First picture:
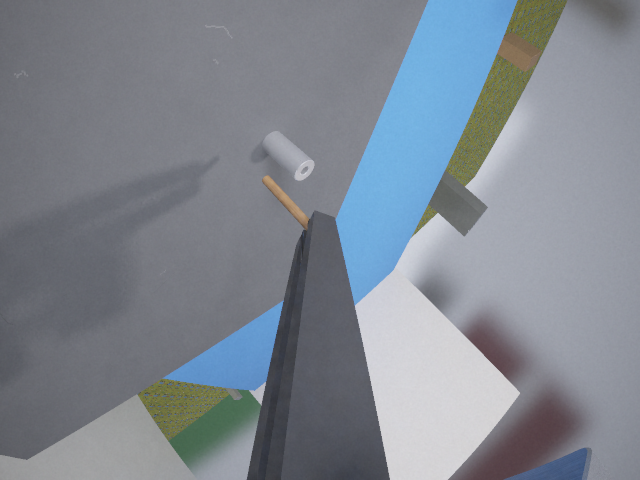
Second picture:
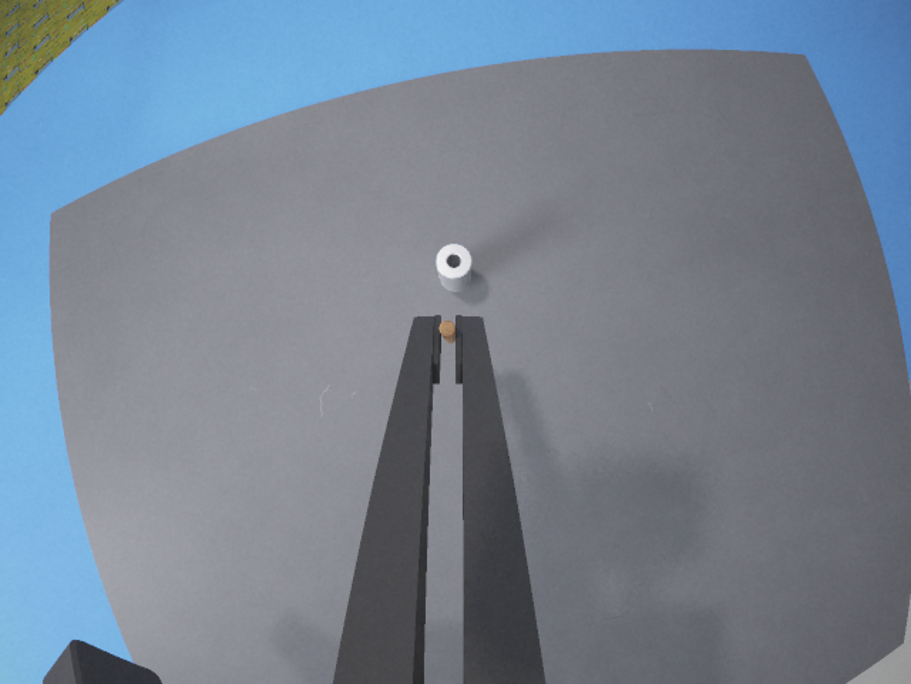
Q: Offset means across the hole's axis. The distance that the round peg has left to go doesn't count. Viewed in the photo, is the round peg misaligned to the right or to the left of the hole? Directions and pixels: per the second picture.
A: Left
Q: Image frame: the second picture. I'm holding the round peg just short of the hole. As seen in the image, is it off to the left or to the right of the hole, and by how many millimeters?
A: To the left, 1.2 mm
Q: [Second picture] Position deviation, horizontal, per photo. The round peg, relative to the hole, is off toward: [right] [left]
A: Left
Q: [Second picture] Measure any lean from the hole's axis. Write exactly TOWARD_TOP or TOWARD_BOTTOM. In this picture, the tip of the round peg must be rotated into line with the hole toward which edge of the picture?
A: TOWARD_BOTTOM
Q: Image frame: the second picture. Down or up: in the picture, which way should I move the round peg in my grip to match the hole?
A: up
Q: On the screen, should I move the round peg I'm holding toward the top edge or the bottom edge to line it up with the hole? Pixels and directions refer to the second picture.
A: top
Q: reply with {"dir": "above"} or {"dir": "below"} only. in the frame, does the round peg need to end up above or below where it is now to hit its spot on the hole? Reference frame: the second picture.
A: {"dir": "above"}
